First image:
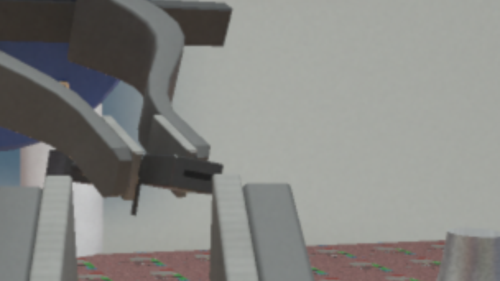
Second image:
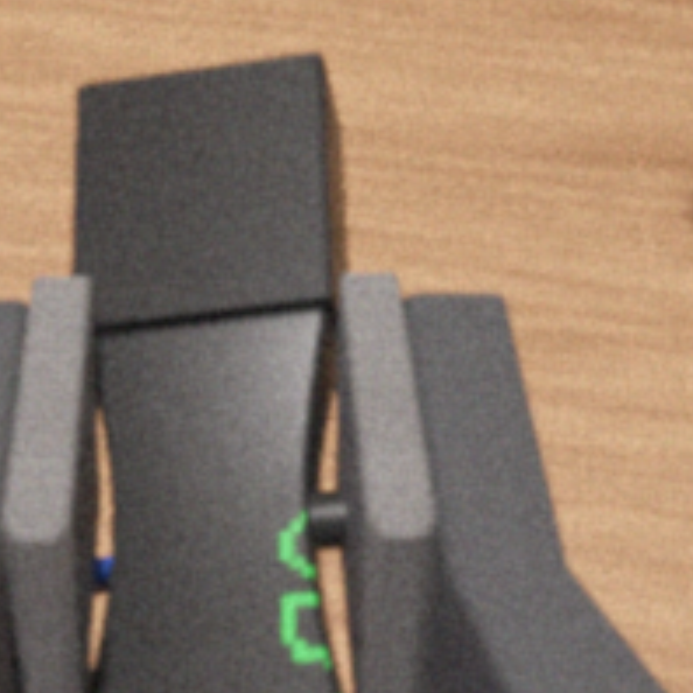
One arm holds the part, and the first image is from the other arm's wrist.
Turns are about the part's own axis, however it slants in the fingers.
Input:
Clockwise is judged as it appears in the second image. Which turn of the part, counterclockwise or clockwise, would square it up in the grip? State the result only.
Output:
clockwise
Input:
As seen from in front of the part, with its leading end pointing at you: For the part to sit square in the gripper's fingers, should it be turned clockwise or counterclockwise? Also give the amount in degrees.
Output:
11.2° counterclockwise
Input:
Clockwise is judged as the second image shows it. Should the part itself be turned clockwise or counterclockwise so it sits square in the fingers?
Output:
clockwise
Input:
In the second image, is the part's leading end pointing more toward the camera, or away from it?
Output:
away
